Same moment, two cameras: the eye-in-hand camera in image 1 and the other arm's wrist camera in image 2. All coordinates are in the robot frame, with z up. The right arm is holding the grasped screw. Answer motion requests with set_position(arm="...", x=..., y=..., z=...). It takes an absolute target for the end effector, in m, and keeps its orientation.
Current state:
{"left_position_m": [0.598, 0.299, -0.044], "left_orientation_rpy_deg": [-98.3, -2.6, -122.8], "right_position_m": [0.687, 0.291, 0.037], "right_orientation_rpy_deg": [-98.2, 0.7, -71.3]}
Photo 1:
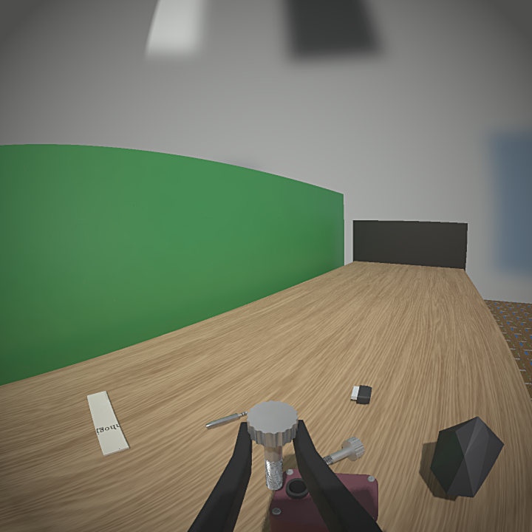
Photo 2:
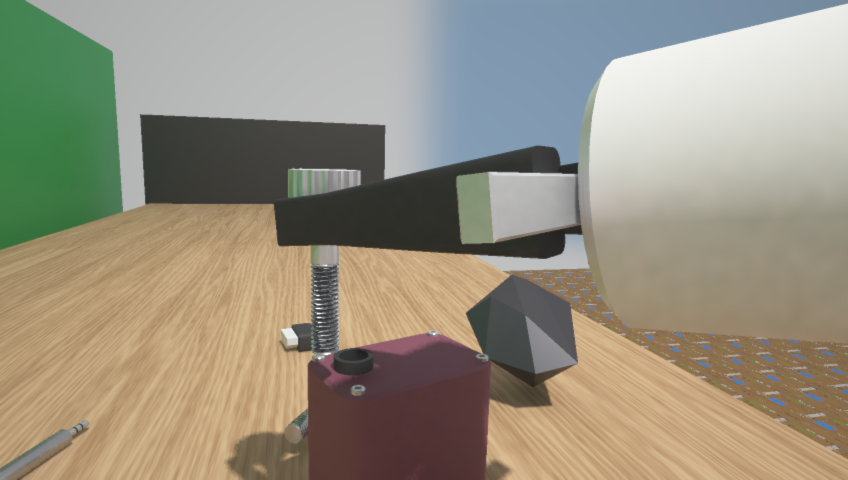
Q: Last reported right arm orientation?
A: [-98.2, 0.7, -71.3]
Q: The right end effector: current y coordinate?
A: 0.291
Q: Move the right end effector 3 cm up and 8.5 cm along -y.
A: set_position(arm="right", x=0.687, y=0.206, z=0.067)
